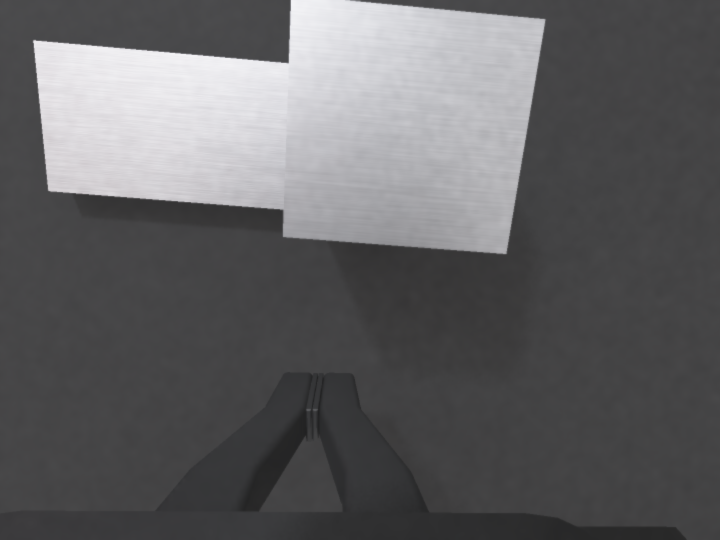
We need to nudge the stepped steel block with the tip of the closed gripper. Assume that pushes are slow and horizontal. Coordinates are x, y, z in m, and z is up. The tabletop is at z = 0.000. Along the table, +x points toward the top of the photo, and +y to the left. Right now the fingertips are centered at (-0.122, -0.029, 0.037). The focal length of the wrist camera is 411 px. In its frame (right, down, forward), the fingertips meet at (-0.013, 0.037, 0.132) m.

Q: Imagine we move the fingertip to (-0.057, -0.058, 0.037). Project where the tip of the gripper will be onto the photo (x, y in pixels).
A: (412, 178)

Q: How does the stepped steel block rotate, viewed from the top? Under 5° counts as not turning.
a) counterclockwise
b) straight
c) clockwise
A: a

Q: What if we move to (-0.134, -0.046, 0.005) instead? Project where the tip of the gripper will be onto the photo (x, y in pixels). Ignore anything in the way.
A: (366, 372)

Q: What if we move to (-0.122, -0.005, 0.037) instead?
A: (242, 387)
